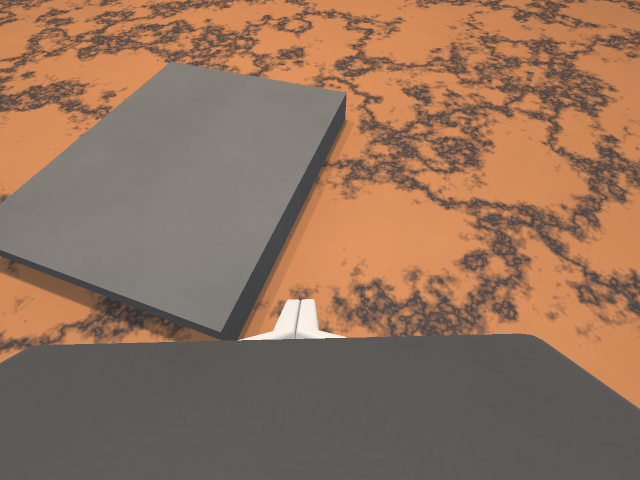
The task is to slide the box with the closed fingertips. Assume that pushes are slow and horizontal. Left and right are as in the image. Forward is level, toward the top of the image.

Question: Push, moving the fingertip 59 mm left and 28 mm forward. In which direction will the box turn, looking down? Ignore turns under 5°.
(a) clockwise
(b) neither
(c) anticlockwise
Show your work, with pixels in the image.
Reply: The push goes from [301, 316] to [181, 261].
In the image, it goes mostly left.
The center of mass is at [194, 165].
The push's line passes below the center of mass.
Pushing left, below the center of mass, turns it clockwise.
Answer: a

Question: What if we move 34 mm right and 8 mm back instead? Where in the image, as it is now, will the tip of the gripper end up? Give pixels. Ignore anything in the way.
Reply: [383, 334]

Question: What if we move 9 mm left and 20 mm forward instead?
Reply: [284, 274]

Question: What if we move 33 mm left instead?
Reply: [224, 317]

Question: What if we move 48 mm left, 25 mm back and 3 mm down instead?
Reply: [179, 382]

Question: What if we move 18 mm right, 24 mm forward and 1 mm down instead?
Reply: [341, 268]
